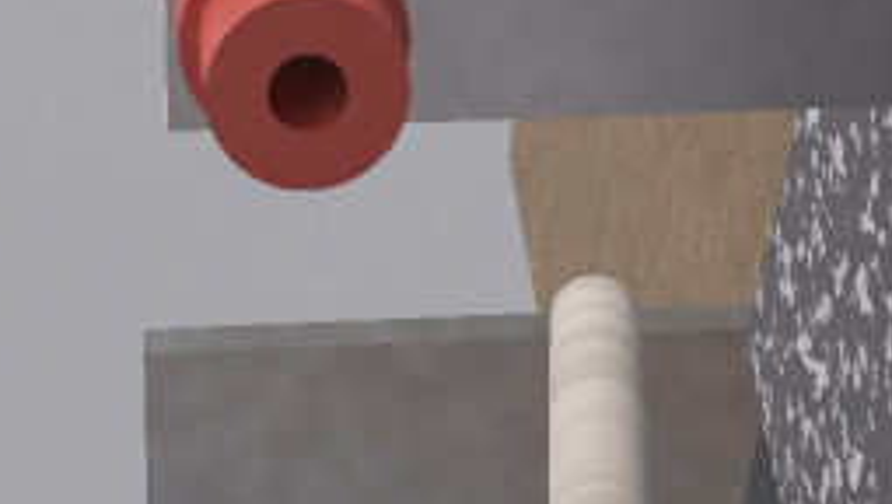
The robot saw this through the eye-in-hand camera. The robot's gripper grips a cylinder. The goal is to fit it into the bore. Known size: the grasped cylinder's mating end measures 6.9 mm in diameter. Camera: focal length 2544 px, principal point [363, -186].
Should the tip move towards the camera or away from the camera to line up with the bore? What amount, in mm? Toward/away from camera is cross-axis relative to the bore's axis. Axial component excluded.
towards, 11.6 mm

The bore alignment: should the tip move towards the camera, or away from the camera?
towards

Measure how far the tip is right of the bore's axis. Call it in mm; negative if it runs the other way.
16.3

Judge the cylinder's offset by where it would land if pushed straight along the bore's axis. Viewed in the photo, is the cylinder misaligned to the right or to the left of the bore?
Right

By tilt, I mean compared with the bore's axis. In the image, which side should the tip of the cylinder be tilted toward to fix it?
Left

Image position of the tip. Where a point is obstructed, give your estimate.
[594, 314]

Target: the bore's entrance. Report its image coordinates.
[307, 92]

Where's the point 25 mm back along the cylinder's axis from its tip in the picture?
[599, 470]

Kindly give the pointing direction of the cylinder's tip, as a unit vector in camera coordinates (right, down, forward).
[0.08, -0.24, 0.97]

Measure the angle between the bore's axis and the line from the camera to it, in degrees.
18 degrees

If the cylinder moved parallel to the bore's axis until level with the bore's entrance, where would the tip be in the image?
[512, 143]

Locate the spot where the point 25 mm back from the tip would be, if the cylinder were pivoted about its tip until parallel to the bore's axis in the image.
[662, 455]
